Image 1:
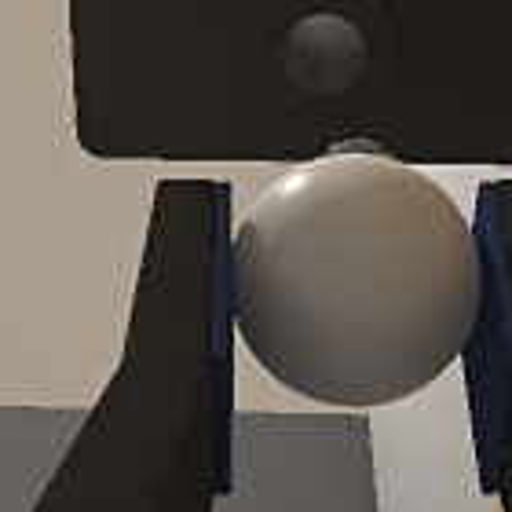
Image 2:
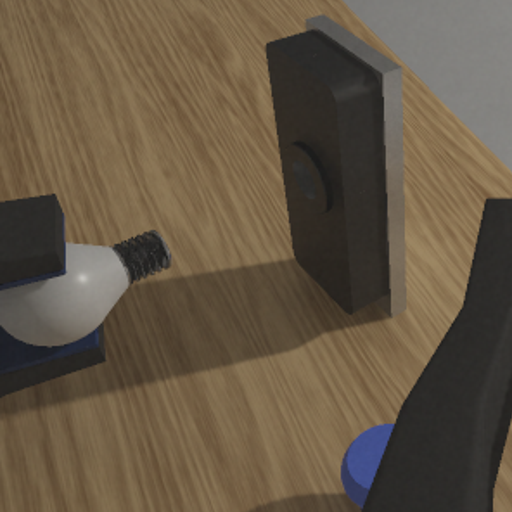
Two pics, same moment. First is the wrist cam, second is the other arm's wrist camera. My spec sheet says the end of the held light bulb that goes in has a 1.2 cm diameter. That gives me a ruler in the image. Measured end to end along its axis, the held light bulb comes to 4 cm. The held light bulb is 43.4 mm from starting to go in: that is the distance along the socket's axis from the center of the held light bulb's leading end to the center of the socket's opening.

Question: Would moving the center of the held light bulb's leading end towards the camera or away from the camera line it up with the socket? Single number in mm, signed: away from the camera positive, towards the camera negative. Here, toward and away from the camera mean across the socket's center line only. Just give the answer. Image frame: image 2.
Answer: -3.6
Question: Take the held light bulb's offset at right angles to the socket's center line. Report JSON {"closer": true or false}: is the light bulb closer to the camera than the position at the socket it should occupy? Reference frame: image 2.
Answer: {"closer": false}
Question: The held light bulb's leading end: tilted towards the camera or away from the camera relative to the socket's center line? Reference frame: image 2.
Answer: away
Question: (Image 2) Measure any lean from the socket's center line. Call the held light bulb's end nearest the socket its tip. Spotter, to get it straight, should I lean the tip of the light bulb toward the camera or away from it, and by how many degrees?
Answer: Toward the camera, 5°
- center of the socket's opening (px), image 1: (324, 54)
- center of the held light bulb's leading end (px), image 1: (359, 183)
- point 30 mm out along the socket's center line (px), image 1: (326, 130)
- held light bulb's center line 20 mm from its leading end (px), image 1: (355, 250)
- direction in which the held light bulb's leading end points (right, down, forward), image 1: [0.09, -0.34, 0.94]
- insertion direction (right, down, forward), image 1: [0.04, -0.40, 0.92]
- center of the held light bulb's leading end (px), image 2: (161, 248)
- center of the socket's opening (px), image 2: (304, 179)
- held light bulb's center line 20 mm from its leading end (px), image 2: (85, 280)
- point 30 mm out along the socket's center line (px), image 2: (208, 220)
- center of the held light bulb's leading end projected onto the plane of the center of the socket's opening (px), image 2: (303, 187)
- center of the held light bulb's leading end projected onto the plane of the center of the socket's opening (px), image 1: (349, 63)
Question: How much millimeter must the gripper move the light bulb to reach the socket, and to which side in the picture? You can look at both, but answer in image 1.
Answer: 3.8 mm to the left
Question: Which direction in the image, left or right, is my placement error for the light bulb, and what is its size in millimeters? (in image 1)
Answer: Right, 3.8 mm
